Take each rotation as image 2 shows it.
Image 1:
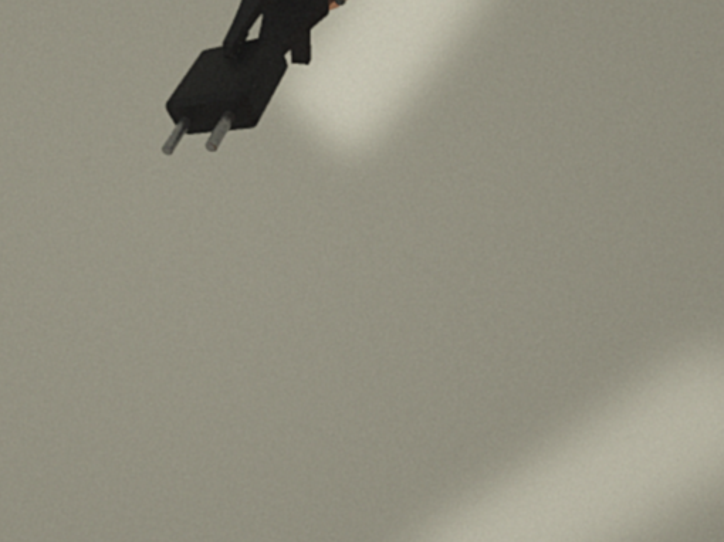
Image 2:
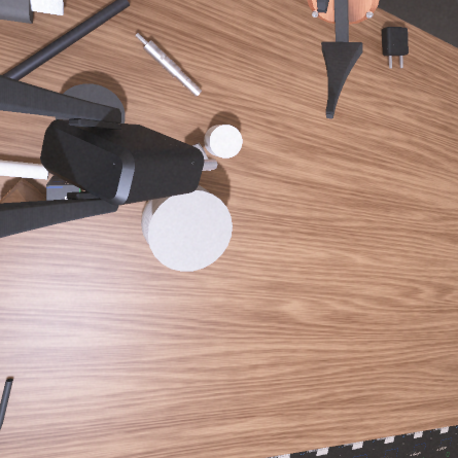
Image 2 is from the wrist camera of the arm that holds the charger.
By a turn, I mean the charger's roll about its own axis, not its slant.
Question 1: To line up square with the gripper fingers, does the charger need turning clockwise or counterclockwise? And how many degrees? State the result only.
counterclockwise, 18°
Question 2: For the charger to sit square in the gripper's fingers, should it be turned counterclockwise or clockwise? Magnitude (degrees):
counterclockwise, 18°
